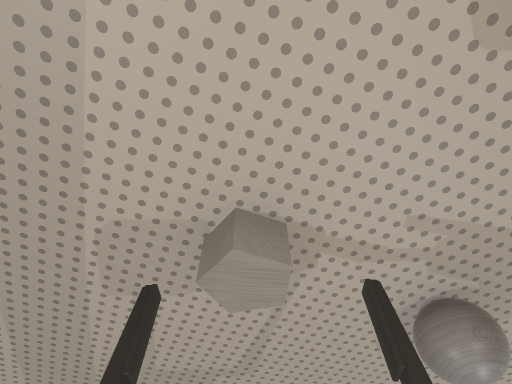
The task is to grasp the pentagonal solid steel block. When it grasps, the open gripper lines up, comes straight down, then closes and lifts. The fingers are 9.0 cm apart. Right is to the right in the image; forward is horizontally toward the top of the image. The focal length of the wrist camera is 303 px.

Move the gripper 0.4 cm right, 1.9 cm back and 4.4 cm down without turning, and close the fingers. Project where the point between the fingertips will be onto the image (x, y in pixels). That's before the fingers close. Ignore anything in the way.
[265, 247]

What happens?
It's held firmly, and lifts cleanly.

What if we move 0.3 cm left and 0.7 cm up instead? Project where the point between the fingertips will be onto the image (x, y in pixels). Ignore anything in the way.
[255, 300]

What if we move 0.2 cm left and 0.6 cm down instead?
[255, 276]

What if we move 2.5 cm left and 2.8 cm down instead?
[212, 243]

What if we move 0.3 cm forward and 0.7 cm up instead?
[261, 296]

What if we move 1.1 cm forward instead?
[261, 271]

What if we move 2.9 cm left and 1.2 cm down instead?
[200, 267]

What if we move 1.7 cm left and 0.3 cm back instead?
[222, 292]
